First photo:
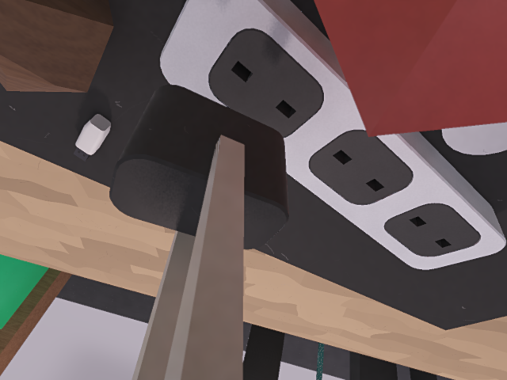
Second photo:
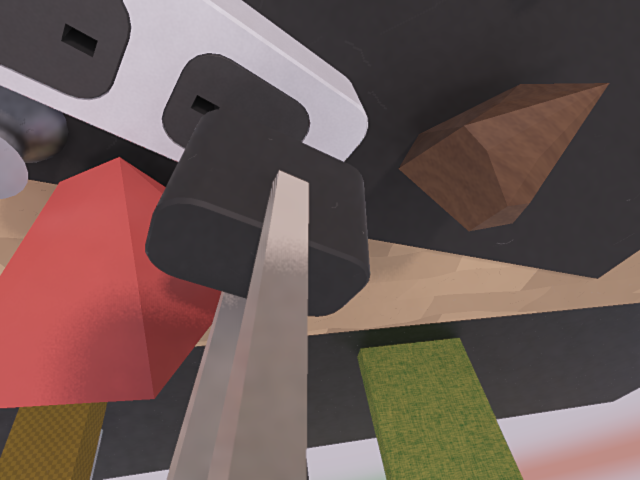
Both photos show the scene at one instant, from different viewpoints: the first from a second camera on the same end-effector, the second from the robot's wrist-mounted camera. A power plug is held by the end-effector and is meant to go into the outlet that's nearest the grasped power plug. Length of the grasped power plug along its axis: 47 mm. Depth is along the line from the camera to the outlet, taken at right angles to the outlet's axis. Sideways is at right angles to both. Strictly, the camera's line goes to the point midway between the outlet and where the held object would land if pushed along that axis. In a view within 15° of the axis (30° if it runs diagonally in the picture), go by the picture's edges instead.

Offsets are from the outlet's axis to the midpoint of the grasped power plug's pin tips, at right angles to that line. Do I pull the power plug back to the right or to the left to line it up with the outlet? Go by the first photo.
right
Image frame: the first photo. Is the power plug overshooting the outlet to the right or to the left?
left
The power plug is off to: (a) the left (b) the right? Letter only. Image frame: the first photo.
a
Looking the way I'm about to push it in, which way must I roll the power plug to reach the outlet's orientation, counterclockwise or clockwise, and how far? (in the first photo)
Clockwise, 9.8°.
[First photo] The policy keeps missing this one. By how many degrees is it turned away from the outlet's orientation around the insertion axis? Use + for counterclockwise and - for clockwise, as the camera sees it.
9.8°
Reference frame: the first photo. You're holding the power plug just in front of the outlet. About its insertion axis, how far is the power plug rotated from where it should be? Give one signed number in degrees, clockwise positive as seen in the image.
-9.8°
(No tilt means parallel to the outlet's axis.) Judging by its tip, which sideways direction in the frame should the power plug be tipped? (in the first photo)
Right
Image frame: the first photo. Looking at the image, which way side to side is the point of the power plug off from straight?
Left
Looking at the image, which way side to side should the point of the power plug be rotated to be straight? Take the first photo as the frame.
Right
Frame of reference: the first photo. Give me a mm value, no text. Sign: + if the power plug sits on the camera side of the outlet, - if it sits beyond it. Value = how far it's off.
-7.0
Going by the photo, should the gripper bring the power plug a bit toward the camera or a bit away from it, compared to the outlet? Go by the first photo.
A bit toward the camera, 7.0 mm.
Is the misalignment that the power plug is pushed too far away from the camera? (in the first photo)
Yes
